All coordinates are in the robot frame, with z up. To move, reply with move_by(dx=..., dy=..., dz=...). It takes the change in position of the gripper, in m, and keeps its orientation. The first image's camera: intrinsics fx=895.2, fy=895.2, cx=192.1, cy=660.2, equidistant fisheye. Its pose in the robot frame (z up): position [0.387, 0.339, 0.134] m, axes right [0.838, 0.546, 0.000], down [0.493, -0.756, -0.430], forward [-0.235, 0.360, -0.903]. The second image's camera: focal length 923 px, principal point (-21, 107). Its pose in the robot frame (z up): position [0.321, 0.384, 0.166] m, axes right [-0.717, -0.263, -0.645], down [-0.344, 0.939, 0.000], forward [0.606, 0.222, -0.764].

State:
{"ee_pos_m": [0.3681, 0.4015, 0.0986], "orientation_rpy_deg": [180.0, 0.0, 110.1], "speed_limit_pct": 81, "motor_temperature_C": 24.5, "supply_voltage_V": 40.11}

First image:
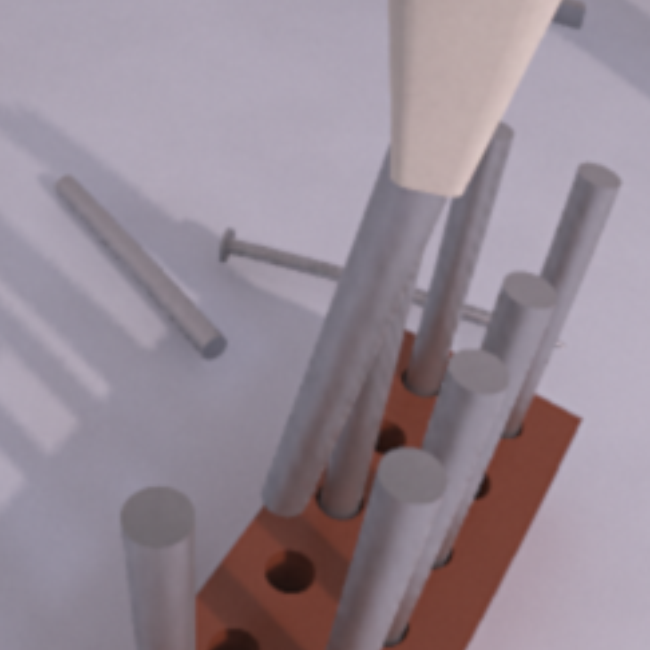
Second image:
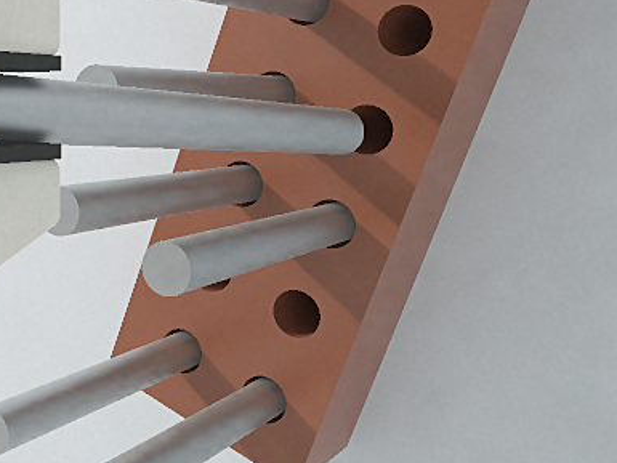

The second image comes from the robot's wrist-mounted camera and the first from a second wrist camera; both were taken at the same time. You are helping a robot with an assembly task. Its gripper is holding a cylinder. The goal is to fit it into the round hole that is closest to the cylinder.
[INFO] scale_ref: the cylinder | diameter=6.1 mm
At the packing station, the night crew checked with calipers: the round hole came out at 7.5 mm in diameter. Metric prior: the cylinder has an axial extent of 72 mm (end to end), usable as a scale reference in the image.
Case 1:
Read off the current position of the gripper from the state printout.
[0.3681, 0.4015, 0.0986]
